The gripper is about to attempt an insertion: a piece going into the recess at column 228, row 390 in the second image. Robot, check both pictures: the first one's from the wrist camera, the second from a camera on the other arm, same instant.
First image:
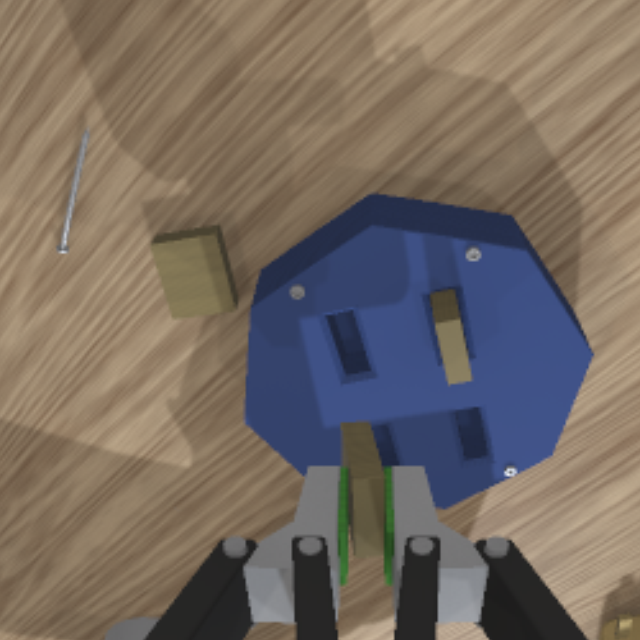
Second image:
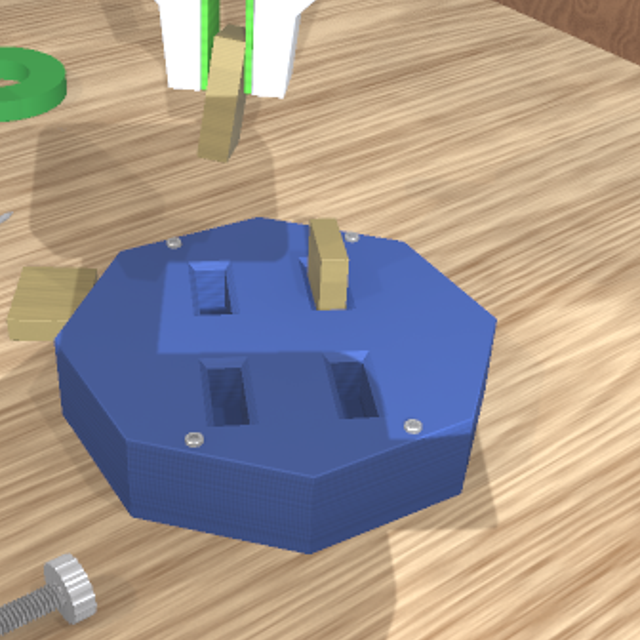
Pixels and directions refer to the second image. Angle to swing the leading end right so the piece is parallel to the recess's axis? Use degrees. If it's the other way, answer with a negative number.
+9
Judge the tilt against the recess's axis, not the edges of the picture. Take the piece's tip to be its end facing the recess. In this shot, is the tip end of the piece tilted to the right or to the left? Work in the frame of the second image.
It's tilted to the left.
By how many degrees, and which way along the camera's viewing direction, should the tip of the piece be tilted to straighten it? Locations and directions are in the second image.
12° away from the camera
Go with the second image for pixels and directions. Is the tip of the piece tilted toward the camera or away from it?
toward
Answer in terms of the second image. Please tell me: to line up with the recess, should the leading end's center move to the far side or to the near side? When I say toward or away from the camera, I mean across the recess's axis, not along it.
near side
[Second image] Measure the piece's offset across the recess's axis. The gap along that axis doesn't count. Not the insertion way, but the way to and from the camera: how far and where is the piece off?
39.0 mm too far from the camera
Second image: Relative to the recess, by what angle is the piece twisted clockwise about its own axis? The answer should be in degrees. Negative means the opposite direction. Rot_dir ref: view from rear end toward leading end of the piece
+14
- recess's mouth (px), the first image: (383, 454)
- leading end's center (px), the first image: (355, 459)
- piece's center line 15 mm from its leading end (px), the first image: (362, 489)
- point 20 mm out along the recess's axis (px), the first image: (384, 497)
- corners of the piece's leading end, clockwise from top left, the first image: (340, 422), (369, 420), (370, 493), (343, 495)
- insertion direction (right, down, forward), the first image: [0.00, -0.65, 0.76]
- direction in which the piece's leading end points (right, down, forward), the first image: [-0.12, -0.45, 0.89]
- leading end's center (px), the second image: (218, 150)
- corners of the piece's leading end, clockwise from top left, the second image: (210, 137), (238, 143), (226, 163), (196, 157)
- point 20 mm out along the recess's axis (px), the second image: (227, 321)
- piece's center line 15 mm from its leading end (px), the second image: (228, 87)
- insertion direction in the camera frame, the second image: [-0.06, 0.78, 0.62]
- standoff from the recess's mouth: 43.0 mm
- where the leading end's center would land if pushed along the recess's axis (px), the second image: (219, 299)
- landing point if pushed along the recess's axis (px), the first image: (357, 361)
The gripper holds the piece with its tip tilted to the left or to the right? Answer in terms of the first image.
The tip is tilted to the left.
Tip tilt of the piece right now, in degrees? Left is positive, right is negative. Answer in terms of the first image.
+7°
